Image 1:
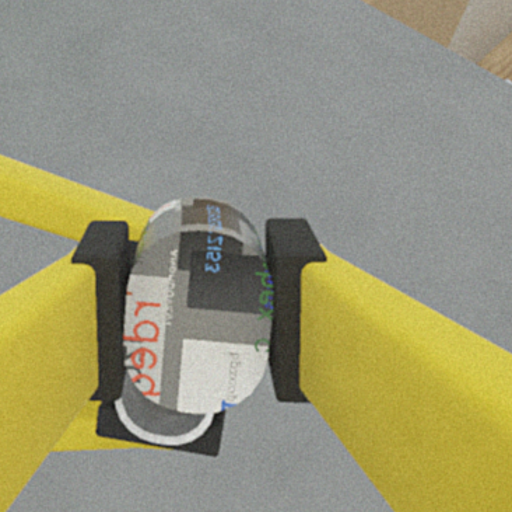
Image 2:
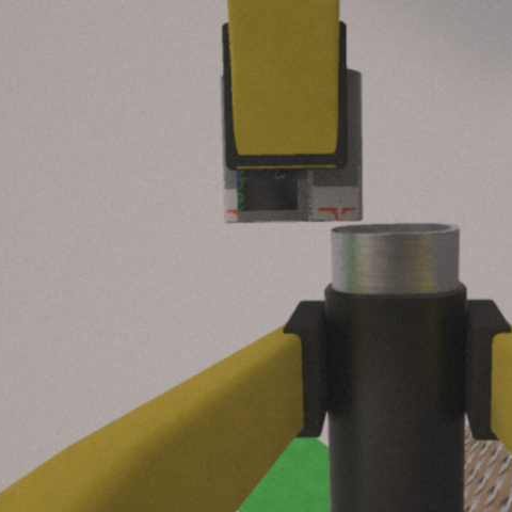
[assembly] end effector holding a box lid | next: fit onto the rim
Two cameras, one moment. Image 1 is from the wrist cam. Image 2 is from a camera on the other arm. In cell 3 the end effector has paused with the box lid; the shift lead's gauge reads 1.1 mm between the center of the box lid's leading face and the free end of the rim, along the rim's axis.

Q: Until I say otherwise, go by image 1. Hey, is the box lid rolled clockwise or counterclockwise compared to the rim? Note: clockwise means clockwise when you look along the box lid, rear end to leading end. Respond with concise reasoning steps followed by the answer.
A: Across its leading end, its midline runs from (136, 270) to (258, 281)
Matched to the rim, that would run from (136, 268) to (258, 283)
So it's rolled about 2° counterclockwise
Answer: Counterclockwise
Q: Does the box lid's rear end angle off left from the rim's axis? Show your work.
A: Leading end at (197, 275)
20 mm back along its center line: (197, 311)
If it were straight, that would be at (182, 308)
The difference has a component of 14.5 px right
At about 7.21 px/mm, that's 14.5 / 7.21 = 2.0 mm
Its rear end leans asin(2.0 / 20) = 6° that way, so its leading end points left
Answer: No
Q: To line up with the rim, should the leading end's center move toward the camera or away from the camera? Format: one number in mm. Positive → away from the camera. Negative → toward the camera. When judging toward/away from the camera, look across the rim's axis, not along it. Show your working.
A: Image 1: leading end at (197, 275), rim at (166, 379)
Image 2: leading end at (293, 222), rim at (394, 228)
Let g be the gap along the axis, d the offset away from image 1's camera, and s the offset to the right in image 1
s ≈ -1.8 mm
In image 1 it looks -17.0 mm out along the axis: 0.35 g + 0.94 d + 0.01 s = -17.0
In image 2 it looks 1.5 mm out along the axis: 0.99 g - 0.03 d + 0.11 s = 1.5
Solving: g = 1.2 mm, d = -18.5 mm
Answer: 18.5
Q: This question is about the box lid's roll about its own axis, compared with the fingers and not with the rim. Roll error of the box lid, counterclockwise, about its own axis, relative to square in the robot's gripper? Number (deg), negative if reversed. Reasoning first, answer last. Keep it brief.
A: Across its leading end, its midline runs from (136, 270) to (258, 281)
Square in the fingers, that would run from (135, 276) to (258, 275)
So it's rolled about 5° clockwise
Answer: -5
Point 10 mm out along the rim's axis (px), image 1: (158, 400)
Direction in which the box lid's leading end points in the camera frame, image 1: [0.13, -0.23, 0.96]
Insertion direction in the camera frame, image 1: [0.23, -0.22, 0.95]
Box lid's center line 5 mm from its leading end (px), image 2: (293, 194)
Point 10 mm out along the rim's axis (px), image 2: (394, 171)
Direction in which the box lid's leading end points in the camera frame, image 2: [0.02, 0.99, 0.11]
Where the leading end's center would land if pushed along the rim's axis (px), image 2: (293, 228)
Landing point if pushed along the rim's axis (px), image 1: (197, 274)
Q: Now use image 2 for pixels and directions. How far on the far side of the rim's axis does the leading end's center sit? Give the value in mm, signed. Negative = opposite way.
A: 4.0
